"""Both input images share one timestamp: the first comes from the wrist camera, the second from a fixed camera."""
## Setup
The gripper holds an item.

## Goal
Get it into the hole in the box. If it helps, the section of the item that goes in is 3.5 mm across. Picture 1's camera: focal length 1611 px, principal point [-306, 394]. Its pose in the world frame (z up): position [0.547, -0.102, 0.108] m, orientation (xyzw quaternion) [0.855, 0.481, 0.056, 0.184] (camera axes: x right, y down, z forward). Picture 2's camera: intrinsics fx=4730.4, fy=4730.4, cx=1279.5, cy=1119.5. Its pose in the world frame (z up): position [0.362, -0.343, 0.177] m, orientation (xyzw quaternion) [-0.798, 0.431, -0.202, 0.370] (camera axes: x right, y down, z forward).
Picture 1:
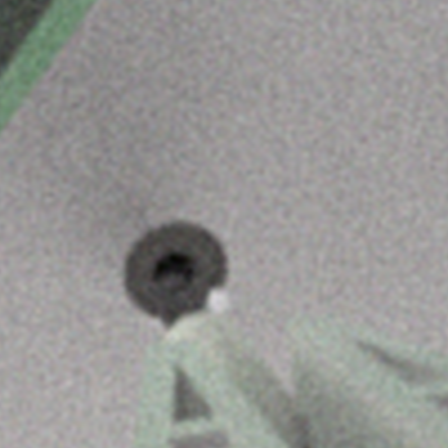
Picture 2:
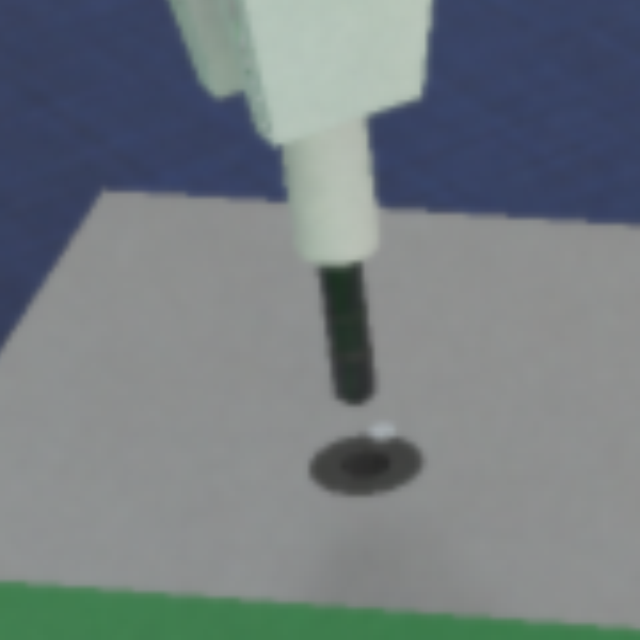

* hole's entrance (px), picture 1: [175, 271]
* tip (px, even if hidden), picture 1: [170, 292]
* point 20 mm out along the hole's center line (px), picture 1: [224, 347]
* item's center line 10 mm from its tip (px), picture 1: [194, 333]
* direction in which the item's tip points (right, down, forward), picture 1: [0.07, -0.39, 0.92]
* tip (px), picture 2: [356, 397]
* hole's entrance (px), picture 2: [366, 465]
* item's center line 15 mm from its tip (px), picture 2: [335, 232]
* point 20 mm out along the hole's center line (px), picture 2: [335, 251]
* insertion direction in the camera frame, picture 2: [0.00, 0.76, 0.64]
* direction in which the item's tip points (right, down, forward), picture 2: [-0.02, 0.77, 0.63]
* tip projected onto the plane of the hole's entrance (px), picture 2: [367, 478]
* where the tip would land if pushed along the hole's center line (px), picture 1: [153, 266]

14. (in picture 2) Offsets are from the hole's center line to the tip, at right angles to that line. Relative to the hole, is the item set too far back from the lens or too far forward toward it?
Too far forward toward the lens, 2.0 mm.

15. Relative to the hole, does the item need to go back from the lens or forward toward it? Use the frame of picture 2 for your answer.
Back from the lens, 2.0 mm.
